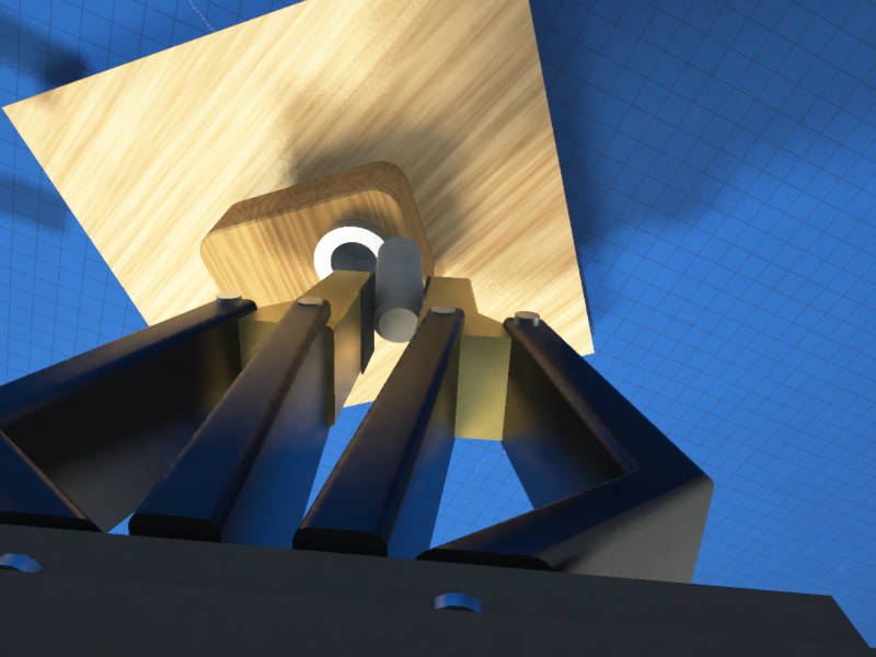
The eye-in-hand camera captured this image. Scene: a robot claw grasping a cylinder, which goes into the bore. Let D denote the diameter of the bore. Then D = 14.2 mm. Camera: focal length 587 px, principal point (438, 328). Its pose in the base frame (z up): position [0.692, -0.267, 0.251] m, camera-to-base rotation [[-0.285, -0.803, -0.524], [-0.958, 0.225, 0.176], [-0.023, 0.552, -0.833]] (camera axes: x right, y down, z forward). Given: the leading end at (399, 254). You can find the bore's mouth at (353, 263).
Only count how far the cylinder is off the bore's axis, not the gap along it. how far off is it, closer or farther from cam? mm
closer, 9 mm
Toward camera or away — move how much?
9 mm away from the camera.
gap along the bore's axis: 4 mm
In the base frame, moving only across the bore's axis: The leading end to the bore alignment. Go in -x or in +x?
-x
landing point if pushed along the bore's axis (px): (400, 248)
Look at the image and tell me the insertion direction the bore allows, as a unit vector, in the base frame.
[0.00, 0.00, -1.00]
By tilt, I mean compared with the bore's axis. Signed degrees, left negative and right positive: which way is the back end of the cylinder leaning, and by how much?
+4°
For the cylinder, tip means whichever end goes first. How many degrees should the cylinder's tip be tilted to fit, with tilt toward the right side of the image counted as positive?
4°
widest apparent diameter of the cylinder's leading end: 34 px
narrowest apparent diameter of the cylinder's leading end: 30 px
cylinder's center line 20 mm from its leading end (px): (399, 290)
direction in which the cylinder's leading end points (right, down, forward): [-0.05, -0.57, 0.82]
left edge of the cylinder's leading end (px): (383, 250)
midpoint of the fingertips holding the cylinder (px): (400, 314)
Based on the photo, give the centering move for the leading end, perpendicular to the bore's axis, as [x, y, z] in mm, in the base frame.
[-0.9, 14.8, 0.0]
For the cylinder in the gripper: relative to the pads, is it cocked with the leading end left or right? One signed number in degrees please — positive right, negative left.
-7
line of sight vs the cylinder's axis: 27°
